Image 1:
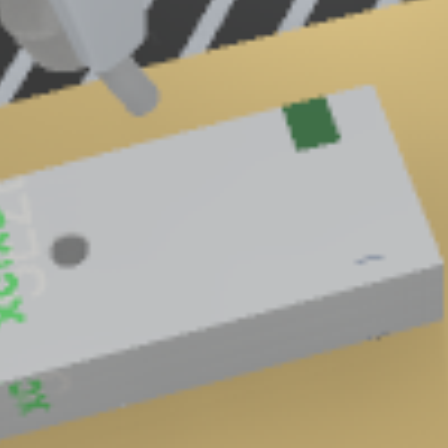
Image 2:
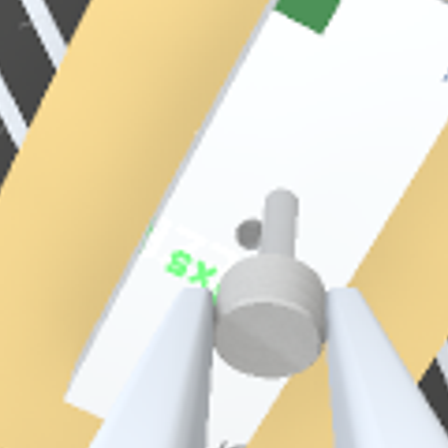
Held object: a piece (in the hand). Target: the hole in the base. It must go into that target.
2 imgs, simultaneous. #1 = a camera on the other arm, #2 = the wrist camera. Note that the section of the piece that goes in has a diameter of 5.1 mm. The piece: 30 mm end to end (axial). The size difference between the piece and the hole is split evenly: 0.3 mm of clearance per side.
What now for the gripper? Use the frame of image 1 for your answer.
Tilt the piece's back end 17 deg to the right and 4 deg further from the camera, pivoting on its tip. Shift the piece 16 mm to the left and 3 mm nearer to the camera. Then guide it straight in.

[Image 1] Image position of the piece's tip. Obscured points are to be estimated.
(144,101)

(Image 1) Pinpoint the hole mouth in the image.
(69,249)

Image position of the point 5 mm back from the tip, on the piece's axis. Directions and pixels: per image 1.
(129,83)

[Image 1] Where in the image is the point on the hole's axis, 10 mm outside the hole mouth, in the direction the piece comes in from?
(56,210)

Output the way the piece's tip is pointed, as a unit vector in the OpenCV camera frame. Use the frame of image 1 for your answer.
[0.34, 0.37, 0.87]

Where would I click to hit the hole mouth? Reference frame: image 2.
(252,235)

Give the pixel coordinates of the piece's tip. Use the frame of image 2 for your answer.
(282,200)

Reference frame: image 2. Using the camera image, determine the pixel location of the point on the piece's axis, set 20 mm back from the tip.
(272,289)

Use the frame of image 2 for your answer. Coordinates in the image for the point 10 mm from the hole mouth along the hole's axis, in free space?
(251,257)

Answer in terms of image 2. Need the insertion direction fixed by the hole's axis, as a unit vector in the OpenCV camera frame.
[-0.01, -0.34, 0.94]

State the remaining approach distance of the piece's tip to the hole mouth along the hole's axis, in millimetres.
25 mm

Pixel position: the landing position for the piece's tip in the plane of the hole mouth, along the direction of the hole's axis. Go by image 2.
(279,151)

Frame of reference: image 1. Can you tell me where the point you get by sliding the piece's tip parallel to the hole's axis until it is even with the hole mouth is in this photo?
(167,205)

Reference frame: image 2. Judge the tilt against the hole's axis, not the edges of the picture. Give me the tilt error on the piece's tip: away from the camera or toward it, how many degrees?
Toward the camera, 17°

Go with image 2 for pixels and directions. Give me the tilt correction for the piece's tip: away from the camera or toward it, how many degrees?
Away from the camera, 17°
